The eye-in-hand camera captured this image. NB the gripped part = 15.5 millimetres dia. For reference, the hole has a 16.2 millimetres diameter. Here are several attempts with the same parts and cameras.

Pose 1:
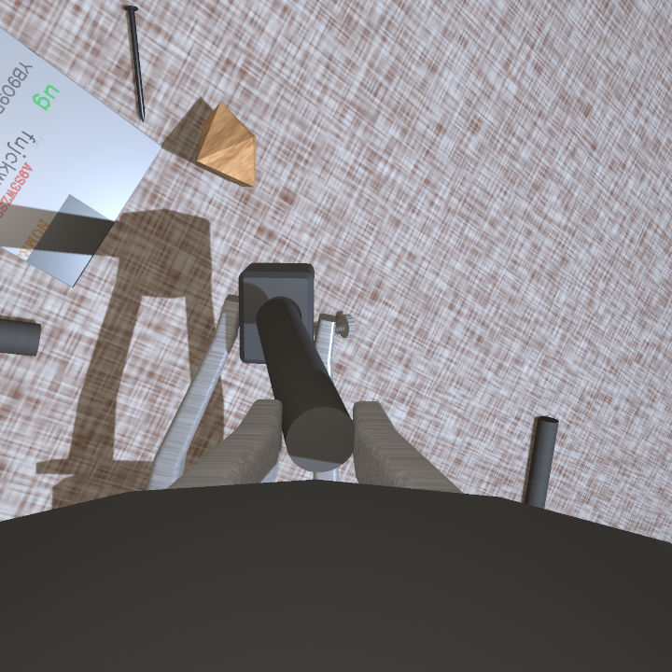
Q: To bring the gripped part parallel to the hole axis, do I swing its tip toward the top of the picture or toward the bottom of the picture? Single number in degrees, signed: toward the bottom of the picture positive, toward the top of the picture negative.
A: 4.1
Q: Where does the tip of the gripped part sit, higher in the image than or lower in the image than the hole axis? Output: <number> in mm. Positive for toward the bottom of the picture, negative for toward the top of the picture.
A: -2.1
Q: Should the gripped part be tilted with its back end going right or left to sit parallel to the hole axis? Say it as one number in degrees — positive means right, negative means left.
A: -9.5
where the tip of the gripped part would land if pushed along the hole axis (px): (280, 311)

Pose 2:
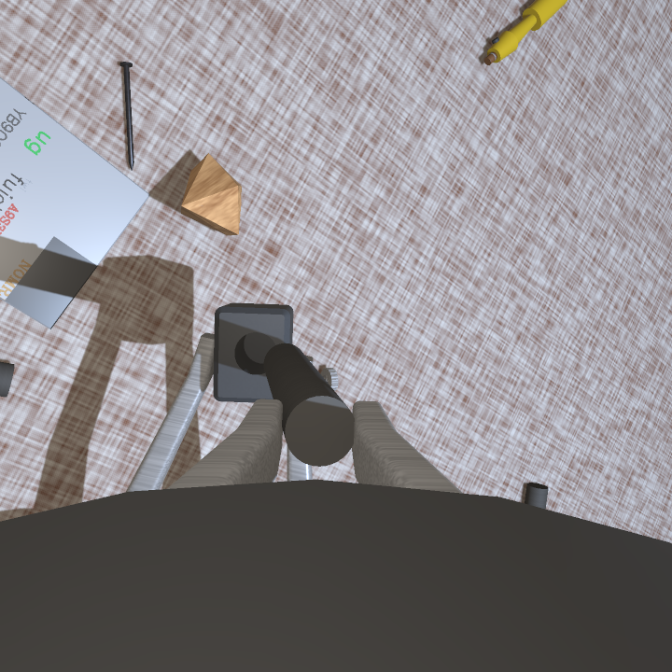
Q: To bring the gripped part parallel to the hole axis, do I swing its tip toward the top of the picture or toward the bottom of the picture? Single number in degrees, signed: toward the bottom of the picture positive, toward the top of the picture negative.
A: 0.3
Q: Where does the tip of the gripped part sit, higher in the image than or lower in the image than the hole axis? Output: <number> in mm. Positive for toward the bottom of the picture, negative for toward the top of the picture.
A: 2.9
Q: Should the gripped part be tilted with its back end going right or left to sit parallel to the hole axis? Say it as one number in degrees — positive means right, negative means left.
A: -7.6
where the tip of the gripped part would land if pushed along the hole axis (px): (286, 361)
